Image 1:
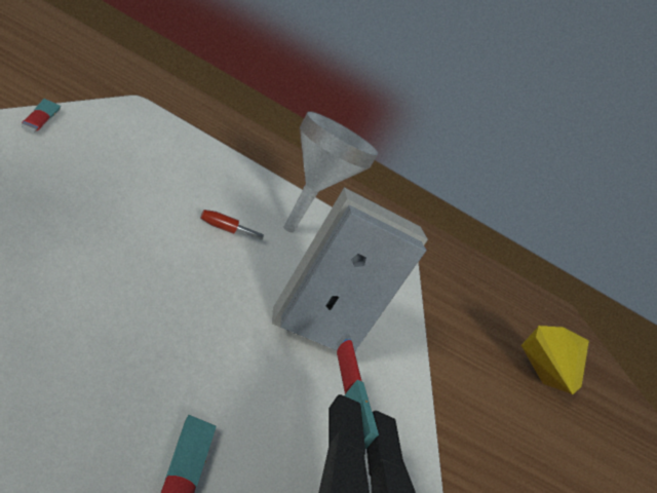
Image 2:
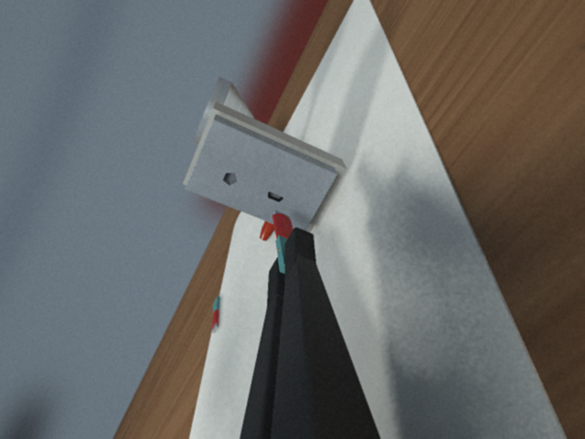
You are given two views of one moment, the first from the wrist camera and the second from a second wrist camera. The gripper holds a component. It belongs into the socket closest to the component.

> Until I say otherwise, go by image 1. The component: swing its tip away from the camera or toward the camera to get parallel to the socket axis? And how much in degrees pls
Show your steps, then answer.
Tip at (342, 339)
50 mm back along its center line: (365, 442)
If it were straight, that would be at (356, 436)
The difference has a component of 7.4 px away from the camera
At about 2.26 px/mm, that's 7.4 / 2.26 = 3.3 mm
Its rear end leans asin(3.3 / 50) = 4° that way, so its tip points toward the camera
So: away, 4°

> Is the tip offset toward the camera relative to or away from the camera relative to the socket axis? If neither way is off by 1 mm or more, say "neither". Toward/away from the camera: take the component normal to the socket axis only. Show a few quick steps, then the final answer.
Image 1: tip at (342, 339), socket at (331, 302)
Image 2: tip at (280, 214), socket at (274, 197)
Let g be the gap along the axis, d the offset away from image 1's camera, and s the offset to the right in image 1
s ≈ 2.5 mm
In image 1 it looks 15.7 mm out along the axis: 0.54 g + 0.84 d - 0.01 s = 15.7
In image 2 it looks 2.0 mm across the axis (right is positive): 0.99 d - 0.13 s = 2.0
Solving: g = 25.5 mm, d = 2.3 mm
So: away

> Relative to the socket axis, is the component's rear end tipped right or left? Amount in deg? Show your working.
Tip at (342, 339)
50 mm back along its center line: (365, 442)
If it were straight, that would be at (356, 436)
The difference has a component of 8.0 px right
At about 3.13 px/mm, that's 8.0 / 3.13 = 2.6 mm
Its rear end leans asin(2.6 / 50) = 3° that way, so its tip points left
So: right, 3°
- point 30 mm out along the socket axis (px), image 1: (337, 343)
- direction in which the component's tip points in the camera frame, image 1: [-0.12, -0.49, 0.86]
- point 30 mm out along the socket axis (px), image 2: (276, 225)
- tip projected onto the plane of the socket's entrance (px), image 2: (278, 191)
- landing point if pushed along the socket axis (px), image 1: (337, 305)

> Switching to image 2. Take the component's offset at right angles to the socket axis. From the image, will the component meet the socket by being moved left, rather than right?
Yes

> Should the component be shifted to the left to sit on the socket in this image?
Yes

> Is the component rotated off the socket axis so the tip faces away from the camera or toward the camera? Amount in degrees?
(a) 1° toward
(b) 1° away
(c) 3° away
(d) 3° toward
c

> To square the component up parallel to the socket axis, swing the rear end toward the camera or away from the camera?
away
